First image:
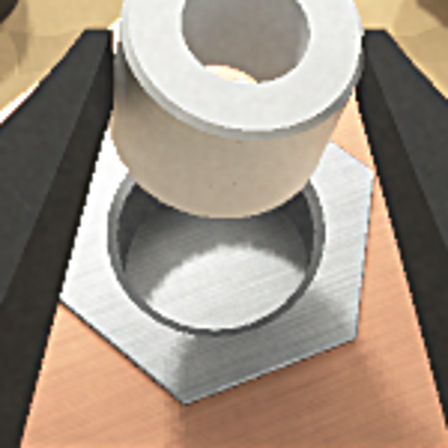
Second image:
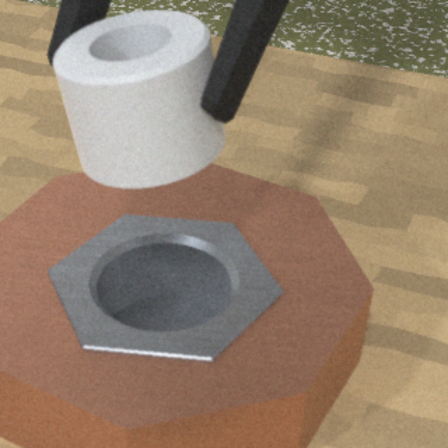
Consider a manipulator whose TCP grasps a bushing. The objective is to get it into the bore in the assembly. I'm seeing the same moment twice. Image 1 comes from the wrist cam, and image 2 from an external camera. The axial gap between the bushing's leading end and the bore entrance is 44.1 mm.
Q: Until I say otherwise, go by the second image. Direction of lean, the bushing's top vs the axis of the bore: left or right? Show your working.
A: Bottom at (152, 147)
20 mm back along its center line: (136, 71)
If it were straight, that would be at (150, 72)
The difference has a component of 13.9 px left
At about 4.34 px/mm, that's 13.9 / 4.34 = 3.2 mm
Its top leans asin(3.2 / 20) = 9° that way, so its bottom points right
Final answer: left
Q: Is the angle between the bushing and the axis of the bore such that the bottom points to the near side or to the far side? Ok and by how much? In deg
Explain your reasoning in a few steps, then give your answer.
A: Bottom at (152, 147)
20 mm back along its center line: (136, 71)
If it were straight, that would be at (150, 72)
The difference has a component of 1.9 px to the far side
At about 2.09 px/mm, that's 1.9 / 2.09 = 0.9 mm
Its top leans asin(0.9 / 20) = 3° that way, so its bottom points to the near side
Final answer: 3° to the near side
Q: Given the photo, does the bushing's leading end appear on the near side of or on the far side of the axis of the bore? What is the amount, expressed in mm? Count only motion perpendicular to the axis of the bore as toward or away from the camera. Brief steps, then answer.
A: The second image: bottom at (152, 147), bore at (164, 279)
The first image: bottom at (217, 116), bore at (215, 228)
Let g be the gap along the axis, d the offset away from the second image's camera, and s the offset to the right in the second image
s ≈ -2.0 mm
In the second image it looks 32.6 mm out along the axis: 0.76 g + 0.65 d = 32.6
In the first image it looks 18.1 mm out along the axis: 0.37 g - 0.82 d - 0.44 s = 18.1
Solving: g = 43.9 mm, d = -1.2 mm
Final answer: 1.2 mm to the near side
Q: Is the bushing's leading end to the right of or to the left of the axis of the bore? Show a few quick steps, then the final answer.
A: Bottom at (152, 147), bore at (164, 279)
Gap along the axis ≈ 44.1 mm
Pushed straight in, it lands at (157, 282)
Its miss has a component of 7.0 px left
Scale that way ≈ 3.55 px/mm
Offset = 7.0 / 3.55 = 2.0 mm
Final answer: left
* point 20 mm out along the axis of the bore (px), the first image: (213, 187)
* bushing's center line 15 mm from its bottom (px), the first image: (232, 69)
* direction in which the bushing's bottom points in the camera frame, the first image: [-0.16, 0.54, 0.83]
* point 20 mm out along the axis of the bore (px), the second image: (162, 222)
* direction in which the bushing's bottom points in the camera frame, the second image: [0.16, 0.73, 0.66]
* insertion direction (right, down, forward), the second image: [-0.01, 0.72, 0.70]
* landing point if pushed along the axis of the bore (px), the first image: (220, 218)
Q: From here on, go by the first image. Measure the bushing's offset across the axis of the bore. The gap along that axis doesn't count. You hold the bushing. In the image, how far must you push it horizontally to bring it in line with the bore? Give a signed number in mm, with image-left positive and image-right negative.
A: +1.1 mm
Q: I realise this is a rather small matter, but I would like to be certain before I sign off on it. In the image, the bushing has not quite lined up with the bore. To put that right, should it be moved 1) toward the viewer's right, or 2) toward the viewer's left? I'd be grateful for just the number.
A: 2
